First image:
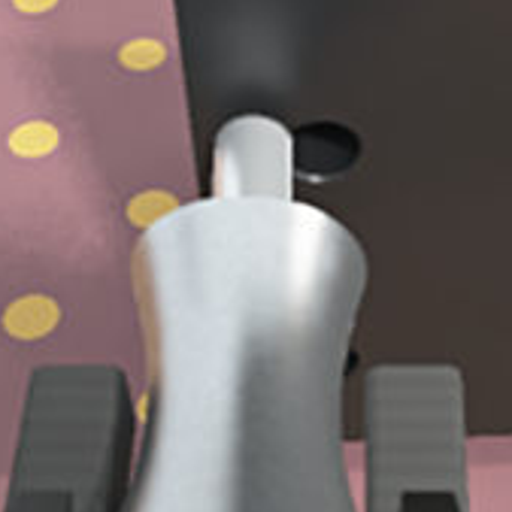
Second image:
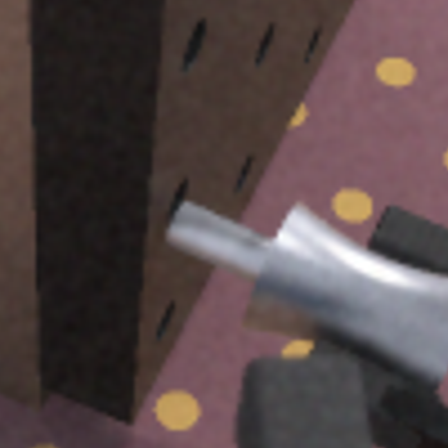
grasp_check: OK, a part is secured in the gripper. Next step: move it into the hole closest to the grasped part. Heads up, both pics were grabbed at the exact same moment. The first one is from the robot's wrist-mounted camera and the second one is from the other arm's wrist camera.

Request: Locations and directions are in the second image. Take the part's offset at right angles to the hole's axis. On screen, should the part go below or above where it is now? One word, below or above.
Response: above

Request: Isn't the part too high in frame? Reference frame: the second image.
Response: No

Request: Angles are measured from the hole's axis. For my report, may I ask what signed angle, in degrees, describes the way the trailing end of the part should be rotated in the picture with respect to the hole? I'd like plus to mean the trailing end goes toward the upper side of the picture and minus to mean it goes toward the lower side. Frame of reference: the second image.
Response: +2°

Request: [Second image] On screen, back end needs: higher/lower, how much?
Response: Higher, 2°

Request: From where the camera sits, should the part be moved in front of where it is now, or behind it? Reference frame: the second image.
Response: behind

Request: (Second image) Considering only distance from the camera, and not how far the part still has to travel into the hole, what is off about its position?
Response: It is too close to the camera

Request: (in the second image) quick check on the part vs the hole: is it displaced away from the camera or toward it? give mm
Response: toward the camera, 6 mm
